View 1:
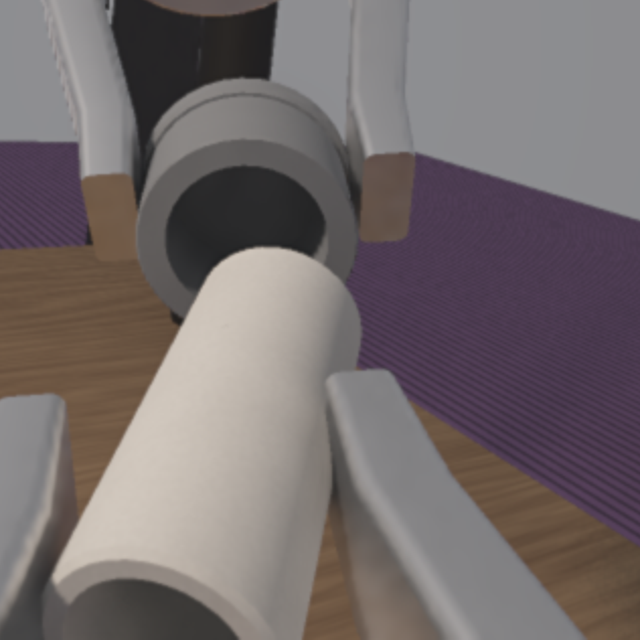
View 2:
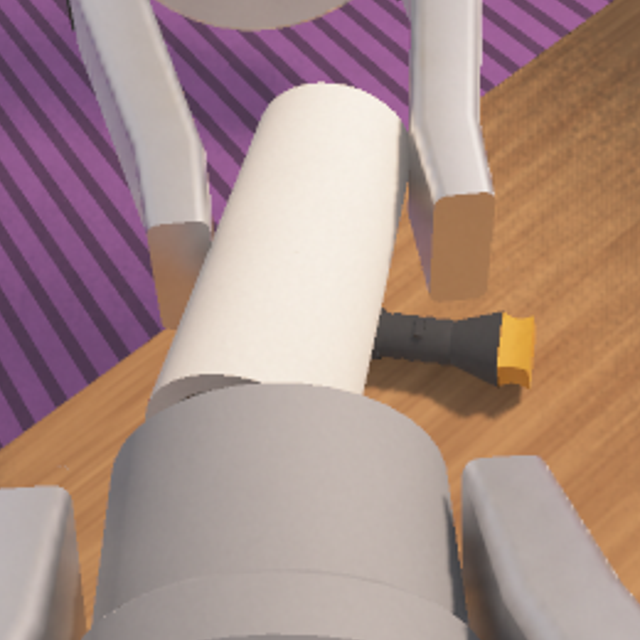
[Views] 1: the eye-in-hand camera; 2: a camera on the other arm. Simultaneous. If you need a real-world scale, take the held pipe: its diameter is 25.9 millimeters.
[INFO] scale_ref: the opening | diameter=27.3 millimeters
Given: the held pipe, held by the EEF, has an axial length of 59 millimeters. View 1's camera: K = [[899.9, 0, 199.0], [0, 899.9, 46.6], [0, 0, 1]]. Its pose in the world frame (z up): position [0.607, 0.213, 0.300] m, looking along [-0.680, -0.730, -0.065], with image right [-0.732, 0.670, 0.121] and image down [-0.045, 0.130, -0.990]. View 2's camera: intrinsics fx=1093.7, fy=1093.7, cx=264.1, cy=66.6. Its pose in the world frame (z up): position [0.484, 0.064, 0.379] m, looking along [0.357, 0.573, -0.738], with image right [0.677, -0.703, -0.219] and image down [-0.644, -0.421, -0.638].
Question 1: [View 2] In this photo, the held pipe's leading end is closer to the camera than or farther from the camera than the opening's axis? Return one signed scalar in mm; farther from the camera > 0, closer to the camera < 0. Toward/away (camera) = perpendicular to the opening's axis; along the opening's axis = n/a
8.5

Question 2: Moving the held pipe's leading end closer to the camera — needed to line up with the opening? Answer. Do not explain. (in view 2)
yes

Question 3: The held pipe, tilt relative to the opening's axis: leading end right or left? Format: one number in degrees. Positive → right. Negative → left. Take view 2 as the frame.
-13.8

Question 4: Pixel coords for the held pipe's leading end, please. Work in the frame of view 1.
(278, 321)

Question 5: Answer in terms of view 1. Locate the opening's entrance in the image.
(246, 241)

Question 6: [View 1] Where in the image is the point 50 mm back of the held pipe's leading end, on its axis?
(183, 587)

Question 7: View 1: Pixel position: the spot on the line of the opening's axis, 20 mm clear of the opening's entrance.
(247, 307)

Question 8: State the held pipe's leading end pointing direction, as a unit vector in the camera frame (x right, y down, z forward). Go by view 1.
[0.28, -0.28, 0.92]

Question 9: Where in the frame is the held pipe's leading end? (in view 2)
(244, 443)

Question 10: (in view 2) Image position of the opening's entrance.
(278, 485)

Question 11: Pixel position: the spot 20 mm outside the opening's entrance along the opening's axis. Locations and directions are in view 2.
(277, 341)

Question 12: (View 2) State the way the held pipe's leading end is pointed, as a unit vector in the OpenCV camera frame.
[-0.24, 0.58, -0.78]

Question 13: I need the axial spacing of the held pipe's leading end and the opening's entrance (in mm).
11.1 mm

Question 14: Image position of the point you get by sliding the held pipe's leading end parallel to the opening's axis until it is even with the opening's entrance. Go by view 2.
(242, 527)

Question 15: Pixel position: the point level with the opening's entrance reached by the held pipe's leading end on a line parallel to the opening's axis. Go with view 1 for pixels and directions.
(275, 284)

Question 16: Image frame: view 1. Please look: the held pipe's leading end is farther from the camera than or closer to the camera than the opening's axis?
farther

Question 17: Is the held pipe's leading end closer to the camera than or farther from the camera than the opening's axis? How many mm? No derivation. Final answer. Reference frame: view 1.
farther, 8.2 mm

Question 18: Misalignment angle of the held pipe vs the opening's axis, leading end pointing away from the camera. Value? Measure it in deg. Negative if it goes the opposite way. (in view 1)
-0.6

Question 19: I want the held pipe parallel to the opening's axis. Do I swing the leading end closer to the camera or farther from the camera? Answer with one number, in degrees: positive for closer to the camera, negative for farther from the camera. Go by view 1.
-0.6
